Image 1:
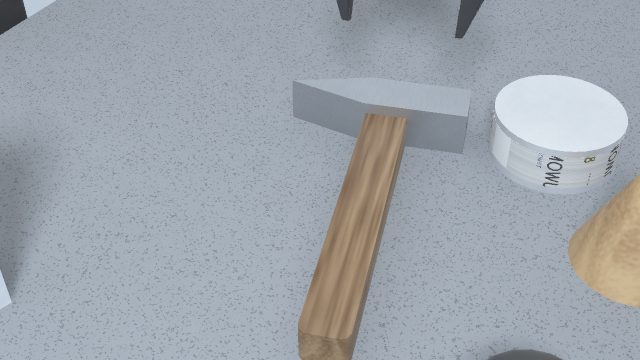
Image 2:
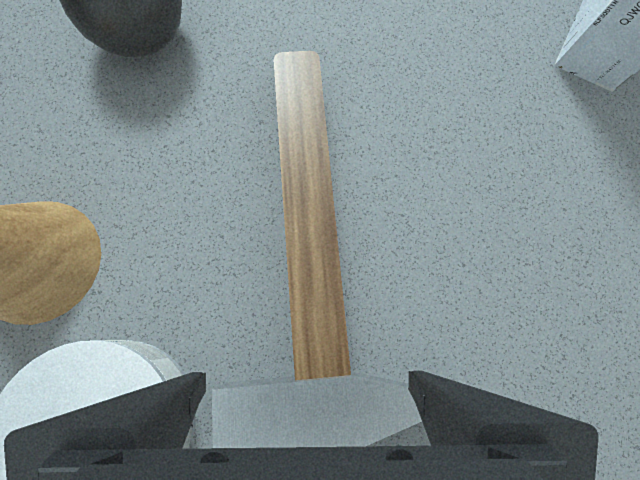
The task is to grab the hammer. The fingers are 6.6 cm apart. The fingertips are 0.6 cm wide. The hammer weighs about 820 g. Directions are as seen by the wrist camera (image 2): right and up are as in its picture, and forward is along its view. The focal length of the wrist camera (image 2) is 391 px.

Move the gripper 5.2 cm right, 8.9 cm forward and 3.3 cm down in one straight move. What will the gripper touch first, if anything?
The hammer

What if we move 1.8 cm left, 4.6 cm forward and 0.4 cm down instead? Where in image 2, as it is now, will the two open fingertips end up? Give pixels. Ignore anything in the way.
(195, 354) and (345, 353)

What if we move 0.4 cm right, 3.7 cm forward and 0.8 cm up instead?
(240, 329) and (397, 329)

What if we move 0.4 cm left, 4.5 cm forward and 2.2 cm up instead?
(226, 295) and (376, 295)

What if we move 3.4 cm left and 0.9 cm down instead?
(100, 408) and (304, 406)

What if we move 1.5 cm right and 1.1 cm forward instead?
(257, 369) and (442, 368)

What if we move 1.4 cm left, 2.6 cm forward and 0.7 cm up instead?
(190, 338) and (358, 338)

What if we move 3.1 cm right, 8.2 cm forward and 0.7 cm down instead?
(309, 339) and (432, 338)

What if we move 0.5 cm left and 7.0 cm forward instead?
(236, 331) and (367, 330)
